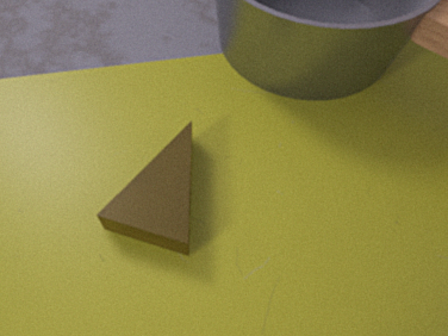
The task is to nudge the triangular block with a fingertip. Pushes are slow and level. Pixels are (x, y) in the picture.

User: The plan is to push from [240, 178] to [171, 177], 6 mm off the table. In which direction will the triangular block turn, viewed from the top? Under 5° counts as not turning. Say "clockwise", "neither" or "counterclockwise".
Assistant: counterclockwise
